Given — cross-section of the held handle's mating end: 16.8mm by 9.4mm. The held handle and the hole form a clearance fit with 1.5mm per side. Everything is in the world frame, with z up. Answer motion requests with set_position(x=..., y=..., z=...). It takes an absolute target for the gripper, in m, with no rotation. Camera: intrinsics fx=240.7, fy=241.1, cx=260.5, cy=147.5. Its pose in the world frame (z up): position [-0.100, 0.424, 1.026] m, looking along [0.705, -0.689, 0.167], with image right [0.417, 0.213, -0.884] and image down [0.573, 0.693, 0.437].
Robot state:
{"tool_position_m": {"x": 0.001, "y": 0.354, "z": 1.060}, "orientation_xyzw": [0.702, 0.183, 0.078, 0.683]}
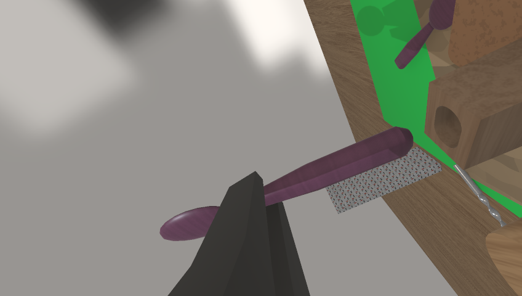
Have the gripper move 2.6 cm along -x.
set_position(x=-0.025, y=0.354, z=1.060)
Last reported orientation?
[0.702, 0.183, 0.078, 0.683]
